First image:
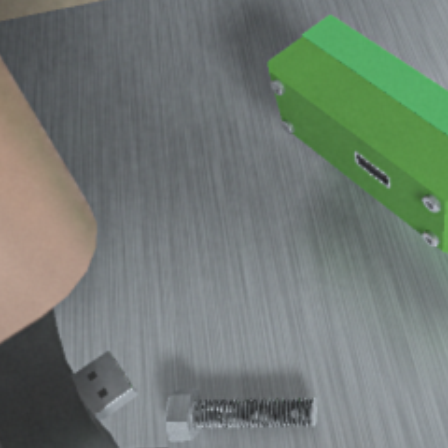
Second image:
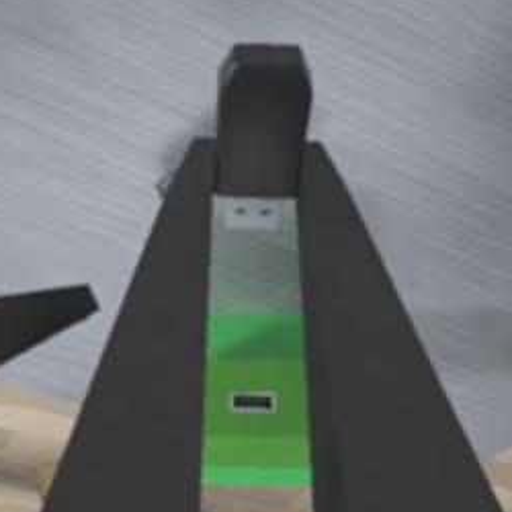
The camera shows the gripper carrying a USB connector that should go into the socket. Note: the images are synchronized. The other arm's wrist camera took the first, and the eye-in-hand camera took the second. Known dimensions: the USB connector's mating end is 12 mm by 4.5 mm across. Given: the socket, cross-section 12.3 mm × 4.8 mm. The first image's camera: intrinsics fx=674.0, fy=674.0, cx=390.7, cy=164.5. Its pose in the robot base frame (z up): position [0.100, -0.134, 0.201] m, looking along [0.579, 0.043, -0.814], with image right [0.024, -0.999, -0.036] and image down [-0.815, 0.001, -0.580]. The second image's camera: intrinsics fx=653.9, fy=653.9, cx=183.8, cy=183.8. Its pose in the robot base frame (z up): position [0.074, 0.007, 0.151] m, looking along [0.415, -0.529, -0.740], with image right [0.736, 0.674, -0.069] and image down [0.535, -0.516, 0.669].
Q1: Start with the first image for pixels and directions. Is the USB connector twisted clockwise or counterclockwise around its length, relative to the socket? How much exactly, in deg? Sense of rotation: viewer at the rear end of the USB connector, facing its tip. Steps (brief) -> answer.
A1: Across its tip, its midline runs from (111, 353) to (135, 391)
Matched to the socket, that would run from (111, 353) to (136, 391)
So it's rolled about 0°
So: 0°
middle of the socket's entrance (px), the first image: (372, 169)
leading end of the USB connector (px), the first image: (123, 372)
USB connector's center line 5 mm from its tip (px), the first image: (103, 386)
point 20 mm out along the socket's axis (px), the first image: (320, 214)
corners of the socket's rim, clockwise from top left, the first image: (356, 153), (387, 176), (388, 186), (357, 162)
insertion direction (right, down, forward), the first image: [0.68, -0.61, 0.40]
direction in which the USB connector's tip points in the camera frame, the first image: [0.75, -0.51, 0.41]
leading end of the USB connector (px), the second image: (250, 221)
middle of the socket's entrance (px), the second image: (252, 401)
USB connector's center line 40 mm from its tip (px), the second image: (265, 75)
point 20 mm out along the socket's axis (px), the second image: (250, 365)
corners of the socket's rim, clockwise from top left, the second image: (232, 394), (272, 395), (273, 409), (232, 408)
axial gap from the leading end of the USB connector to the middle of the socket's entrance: 81.0 mm
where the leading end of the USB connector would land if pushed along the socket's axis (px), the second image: (259, 408)
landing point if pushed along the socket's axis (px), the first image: (366, 161)
